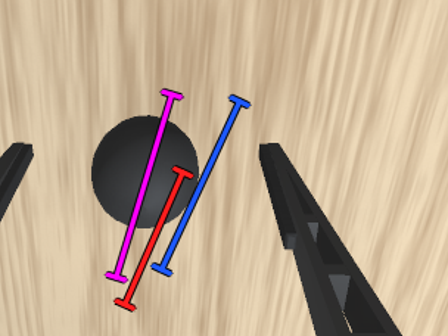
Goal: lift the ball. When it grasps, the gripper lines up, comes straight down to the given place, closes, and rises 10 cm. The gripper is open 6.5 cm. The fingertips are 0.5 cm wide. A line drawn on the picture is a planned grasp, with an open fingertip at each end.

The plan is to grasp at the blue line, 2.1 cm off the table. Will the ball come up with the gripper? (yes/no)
no
